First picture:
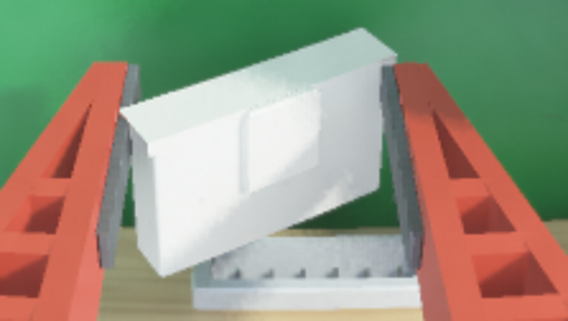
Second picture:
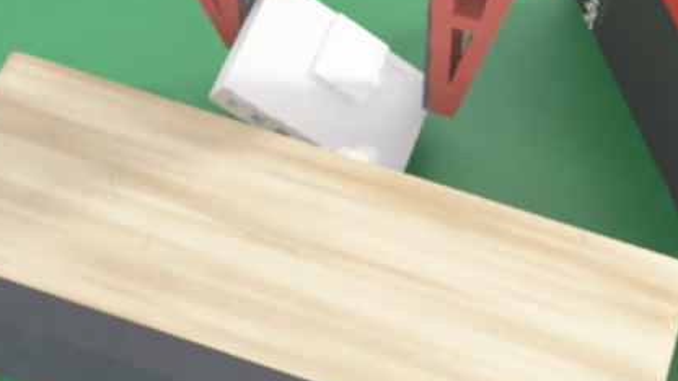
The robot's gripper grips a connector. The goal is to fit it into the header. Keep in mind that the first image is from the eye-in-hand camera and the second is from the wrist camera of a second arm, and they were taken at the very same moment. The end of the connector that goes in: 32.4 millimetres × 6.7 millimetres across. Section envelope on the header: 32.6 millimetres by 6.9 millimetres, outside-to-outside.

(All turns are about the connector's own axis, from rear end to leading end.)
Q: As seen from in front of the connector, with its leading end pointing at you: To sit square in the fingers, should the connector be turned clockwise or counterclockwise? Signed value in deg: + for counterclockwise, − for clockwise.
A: 32

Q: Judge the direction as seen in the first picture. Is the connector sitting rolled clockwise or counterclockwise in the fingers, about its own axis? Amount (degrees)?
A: 32° counterclockwise

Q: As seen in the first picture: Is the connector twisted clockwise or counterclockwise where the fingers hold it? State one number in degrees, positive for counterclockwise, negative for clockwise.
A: 32
